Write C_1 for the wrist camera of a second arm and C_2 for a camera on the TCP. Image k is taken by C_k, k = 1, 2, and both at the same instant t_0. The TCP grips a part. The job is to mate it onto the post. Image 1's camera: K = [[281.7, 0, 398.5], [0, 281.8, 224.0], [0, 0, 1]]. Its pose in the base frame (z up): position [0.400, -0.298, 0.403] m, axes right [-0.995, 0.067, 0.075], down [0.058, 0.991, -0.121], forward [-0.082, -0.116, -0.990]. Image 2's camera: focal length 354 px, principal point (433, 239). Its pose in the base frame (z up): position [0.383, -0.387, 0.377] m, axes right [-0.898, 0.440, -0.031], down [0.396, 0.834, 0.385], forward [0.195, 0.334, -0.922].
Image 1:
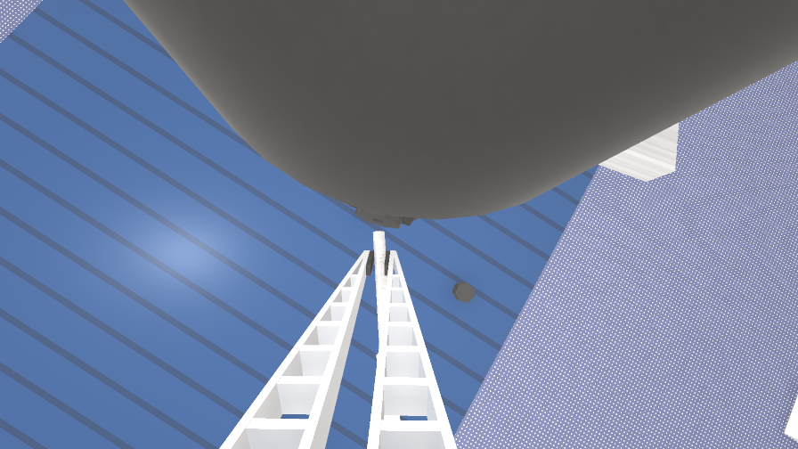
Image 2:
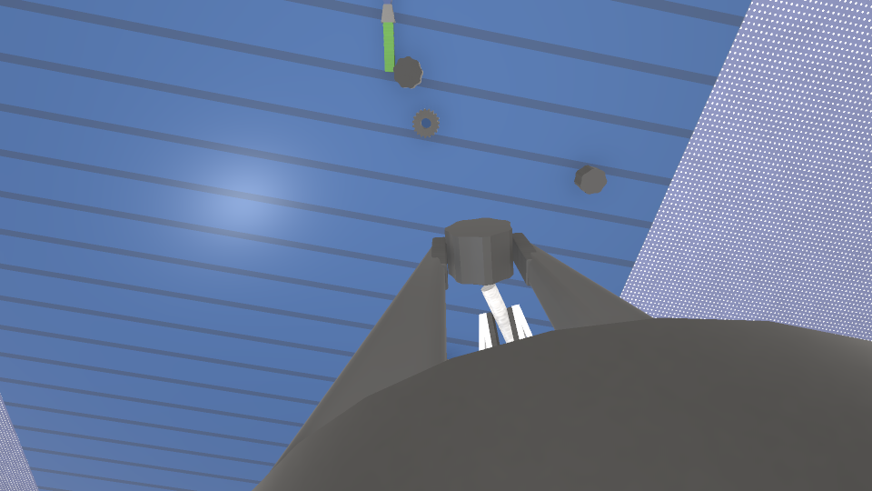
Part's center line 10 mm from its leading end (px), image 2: (479, 248)
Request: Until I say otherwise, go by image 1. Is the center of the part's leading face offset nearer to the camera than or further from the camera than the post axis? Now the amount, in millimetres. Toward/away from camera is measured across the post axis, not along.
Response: Further, 1.2 mm
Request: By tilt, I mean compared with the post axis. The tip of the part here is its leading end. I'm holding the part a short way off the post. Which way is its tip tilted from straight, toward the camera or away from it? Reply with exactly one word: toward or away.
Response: away
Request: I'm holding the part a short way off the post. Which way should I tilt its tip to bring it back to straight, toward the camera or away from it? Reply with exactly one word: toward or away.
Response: toward
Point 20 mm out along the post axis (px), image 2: (468, 244)
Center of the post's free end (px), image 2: (488, 287)
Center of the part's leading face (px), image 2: (481, 271)
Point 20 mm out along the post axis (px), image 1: (376, 197)
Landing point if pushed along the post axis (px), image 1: (378, 232)
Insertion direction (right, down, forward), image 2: [0.43, 0.87, 0.22]
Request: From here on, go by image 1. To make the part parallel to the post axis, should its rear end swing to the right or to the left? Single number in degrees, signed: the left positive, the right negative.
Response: 20.3
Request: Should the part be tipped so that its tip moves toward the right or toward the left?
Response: Its tip should move toward the right.
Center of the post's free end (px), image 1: (378, 232)
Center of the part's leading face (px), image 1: (377, 220)
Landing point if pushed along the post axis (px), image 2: (487, 285)
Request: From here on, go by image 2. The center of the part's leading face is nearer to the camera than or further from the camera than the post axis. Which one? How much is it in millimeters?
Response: Further, 1.2 mm
